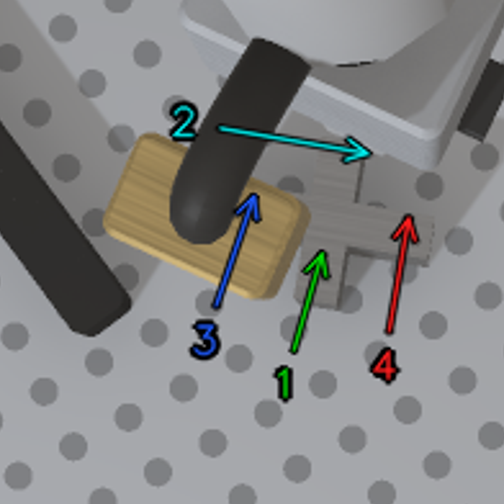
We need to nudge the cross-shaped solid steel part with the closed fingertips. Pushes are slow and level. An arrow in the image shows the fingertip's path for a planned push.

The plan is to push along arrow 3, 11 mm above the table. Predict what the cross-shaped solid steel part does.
It slides, and turns clockwise by about 30° (seen from above).
